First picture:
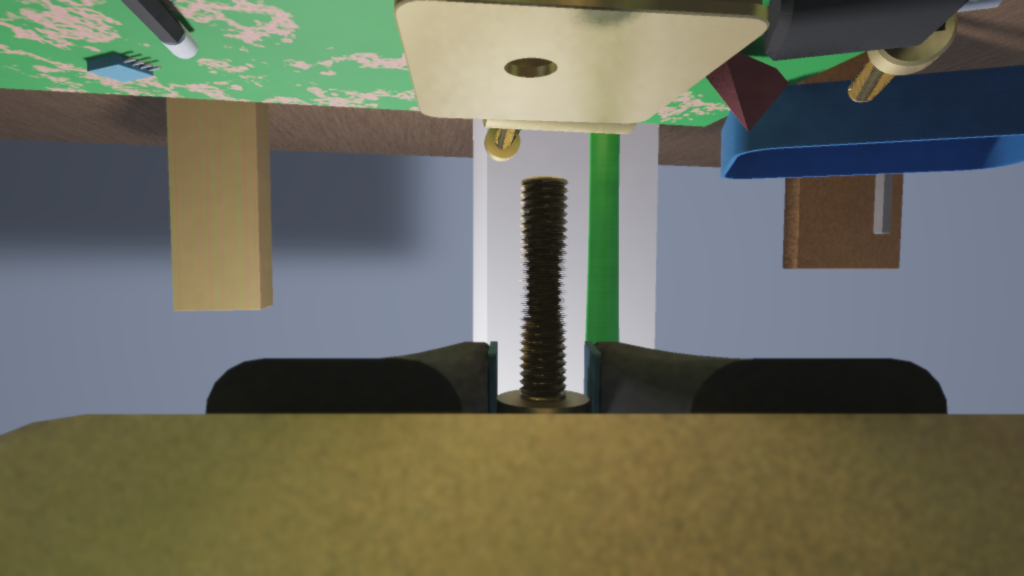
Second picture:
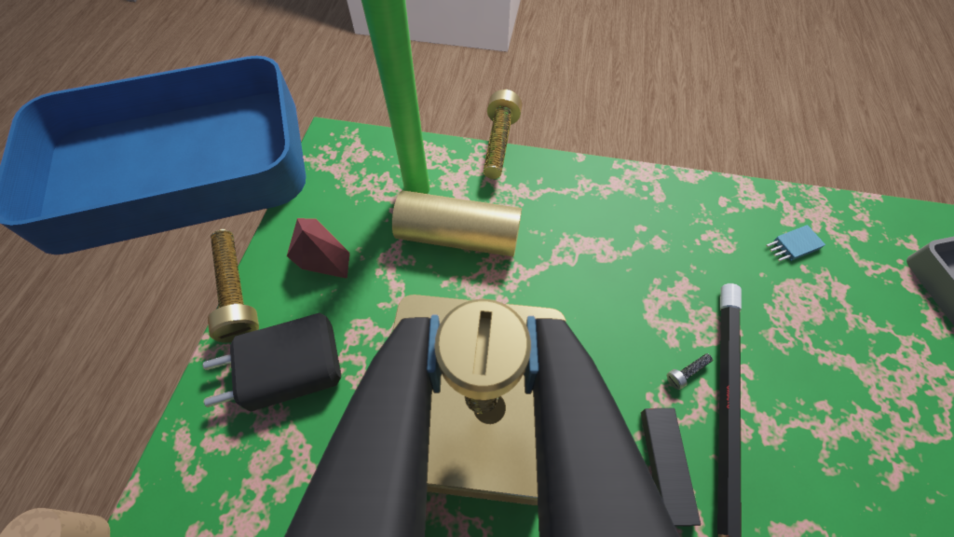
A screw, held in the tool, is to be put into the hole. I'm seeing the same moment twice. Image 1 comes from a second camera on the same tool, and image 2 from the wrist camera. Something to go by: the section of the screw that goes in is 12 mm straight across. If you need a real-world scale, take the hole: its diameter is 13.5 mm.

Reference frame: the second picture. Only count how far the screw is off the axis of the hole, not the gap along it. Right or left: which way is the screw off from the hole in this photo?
It's off to the left.
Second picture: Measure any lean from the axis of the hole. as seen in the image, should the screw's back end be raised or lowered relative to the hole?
it should be raised.
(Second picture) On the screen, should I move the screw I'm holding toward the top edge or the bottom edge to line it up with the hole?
top
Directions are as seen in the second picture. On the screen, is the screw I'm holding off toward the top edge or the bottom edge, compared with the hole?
bottom
